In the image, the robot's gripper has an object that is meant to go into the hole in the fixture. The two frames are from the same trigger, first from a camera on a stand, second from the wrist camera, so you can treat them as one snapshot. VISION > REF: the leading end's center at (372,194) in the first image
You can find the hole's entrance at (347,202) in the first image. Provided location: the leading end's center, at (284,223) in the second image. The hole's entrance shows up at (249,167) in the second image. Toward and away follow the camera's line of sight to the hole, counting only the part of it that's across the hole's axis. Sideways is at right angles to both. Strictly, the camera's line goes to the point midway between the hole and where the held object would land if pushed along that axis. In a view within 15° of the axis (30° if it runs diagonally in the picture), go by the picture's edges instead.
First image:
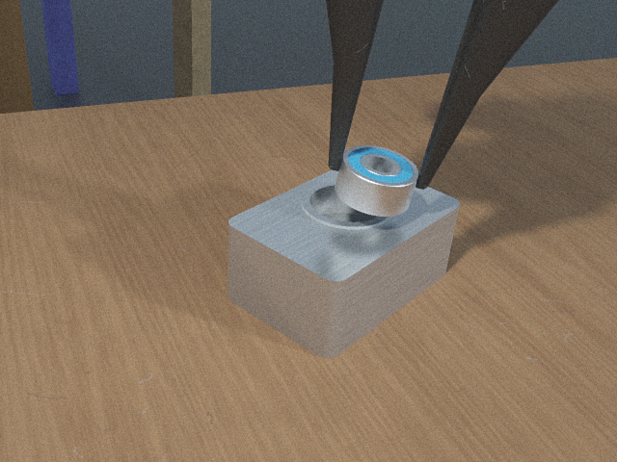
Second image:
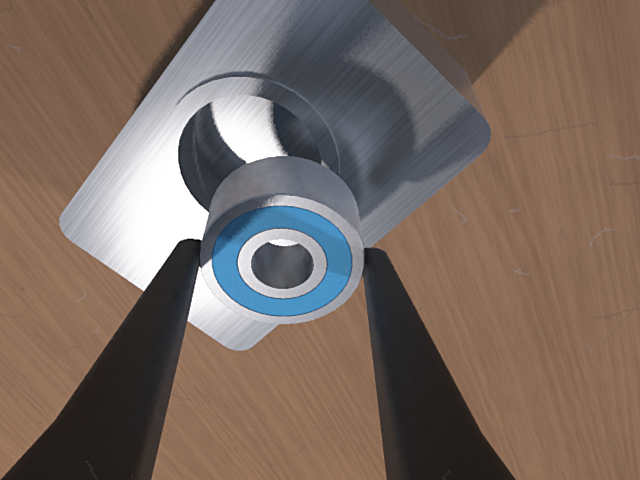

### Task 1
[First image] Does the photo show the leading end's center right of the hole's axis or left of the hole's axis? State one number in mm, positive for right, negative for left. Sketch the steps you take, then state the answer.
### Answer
Leading end at (372,194), hole at (347,202)
Gap along the axis ≈ 9.9 mm
Pushed straight in, it lands at (369,213)
Its miss has a component of 23.6 px right
Scale that way ≈ 2.2 px/mm
Offset = 23.6 / 2.2 = 10.7 mm
Final answer: 10.7

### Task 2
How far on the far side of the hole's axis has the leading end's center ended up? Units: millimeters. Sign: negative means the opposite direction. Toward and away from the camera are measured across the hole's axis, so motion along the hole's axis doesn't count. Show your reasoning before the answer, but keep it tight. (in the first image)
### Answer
The first image: leading end at (372,194), hole at (347,202)
The second image: leading end at (284,223), hole at (249,167)
Let g be the gap along the axis, d the offset away from the first image's camera, and s the offset to the right in the first image
s ≈ 10.7 mm
In the first image it looks 4.9 mm out along the axis: 0.87 g + 0.49 d - 0.01 s = 4.9
In the second image it looks 7.7 mm out along the axis: 0.47 g - 0.83 d - 0.3 s = 7.7
Solving: g = 10.0 mm, d = -7.5 mm
Final answer: -7.5

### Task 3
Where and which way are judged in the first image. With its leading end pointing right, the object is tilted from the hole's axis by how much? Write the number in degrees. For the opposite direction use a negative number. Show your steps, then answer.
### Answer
Leading end at (372,194)
10 mm back along its center line: (377,175)
If it were straight, that would be at (374,174)
The difference has a component of 3.0 px right
At about 2.3 px/mm, that's 3.0 / 2.3 = 1.3 mm
Its rear end leans asin(1.3 / 10) = 7° that way, so its leading end points left
Final answer: -7
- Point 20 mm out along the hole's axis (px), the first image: (351,163)
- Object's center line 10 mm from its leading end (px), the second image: (283,249)
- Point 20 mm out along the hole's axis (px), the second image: (229,208)
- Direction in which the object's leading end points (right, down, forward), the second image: [-0.02, -0.58, 0.81]
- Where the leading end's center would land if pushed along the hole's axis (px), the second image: (290,202)

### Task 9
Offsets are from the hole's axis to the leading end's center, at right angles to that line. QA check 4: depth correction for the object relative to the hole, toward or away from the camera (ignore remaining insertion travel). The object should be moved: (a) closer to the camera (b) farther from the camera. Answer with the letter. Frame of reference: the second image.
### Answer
a

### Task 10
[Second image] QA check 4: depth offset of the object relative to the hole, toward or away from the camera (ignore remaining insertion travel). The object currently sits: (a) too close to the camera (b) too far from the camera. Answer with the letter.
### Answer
b
